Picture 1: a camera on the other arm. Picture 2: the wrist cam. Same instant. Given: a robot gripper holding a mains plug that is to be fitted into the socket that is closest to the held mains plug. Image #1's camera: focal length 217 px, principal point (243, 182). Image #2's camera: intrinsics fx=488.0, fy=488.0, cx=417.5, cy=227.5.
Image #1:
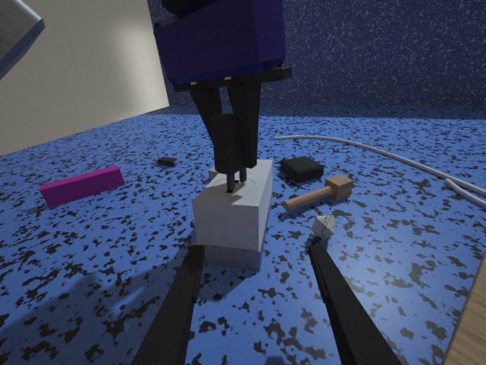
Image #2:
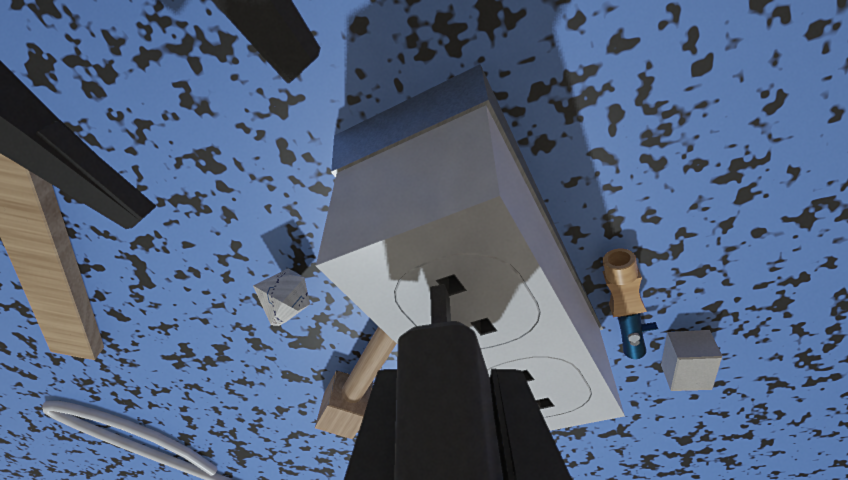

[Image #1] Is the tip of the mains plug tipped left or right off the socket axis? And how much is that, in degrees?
left, 1°

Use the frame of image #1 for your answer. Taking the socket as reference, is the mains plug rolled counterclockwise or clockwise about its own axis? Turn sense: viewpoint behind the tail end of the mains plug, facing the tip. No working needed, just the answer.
clockwise

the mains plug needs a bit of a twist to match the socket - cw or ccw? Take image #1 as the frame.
ccw

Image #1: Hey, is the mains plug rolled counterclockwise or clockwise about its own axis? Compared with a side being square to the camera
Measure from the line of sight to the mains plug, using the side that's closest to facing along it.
clockwise

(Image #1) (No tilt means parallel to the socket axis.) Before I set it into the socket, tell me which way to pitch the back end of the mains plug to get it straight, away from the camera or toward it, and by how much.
Toward the camera by 3°

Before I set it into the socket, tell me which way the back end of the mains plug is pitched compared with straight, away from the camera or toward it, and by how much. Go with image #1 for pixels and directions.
Away from the camera by 3°

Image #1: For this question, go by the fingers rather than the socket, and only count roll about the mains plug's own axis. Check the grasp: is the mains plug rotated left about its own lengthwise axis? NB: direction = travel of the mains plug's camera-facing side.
no

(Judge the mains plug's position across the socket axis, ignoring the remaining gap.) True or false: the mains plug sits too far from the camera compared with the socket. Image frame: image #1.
False

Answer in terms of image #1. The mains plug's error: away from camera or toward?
Toward the camera.

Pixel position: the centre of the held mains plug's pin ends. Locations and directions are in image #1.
(237, 185)

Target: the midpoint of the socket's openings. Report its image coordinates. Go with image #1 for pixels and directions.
(232, 186)

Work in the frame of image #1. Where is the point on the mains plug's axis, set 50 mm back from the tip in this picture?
(235, 125)

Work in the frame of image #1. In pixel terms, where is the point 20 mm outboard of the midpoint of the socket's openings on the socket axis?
(231, 164)

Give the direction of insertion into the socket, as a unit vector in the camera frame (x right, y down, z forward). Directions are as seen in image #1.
[0.03, 0.93, 0.37]

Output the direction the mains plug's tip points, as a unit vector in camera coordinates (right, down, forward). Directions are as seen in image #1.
[0.02, 0.95, 0.31]

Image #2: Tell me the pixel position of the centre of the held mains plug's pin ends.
(448, 313)

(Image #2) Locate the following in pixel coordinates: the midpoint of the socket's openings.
(468, 307)

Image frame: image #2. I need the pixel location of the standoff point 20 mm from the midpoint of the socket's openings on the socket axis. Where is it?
(472, 371)

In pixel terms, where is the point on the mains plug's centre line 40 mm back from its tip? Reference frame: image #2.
(457, 464)

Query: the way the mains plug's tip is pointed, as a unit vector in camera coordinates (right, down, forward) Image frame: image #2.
[-0.01, -0.73, 0.68]

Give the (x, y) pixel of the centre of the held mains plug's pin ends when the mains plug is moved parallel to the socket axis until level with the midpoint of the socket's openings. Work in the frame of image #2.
(448, 306)

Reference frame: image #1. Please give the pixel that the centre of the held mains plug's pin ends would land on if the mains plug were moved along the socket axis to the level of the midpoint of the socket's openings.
(237, 187)

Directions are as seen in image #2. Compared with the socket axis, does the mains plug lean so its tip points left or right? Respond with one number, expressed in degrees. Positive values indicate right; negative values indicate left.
-1

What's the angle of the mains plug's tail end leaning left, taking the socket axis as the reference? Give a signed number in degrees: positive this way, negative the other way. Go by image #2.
-1
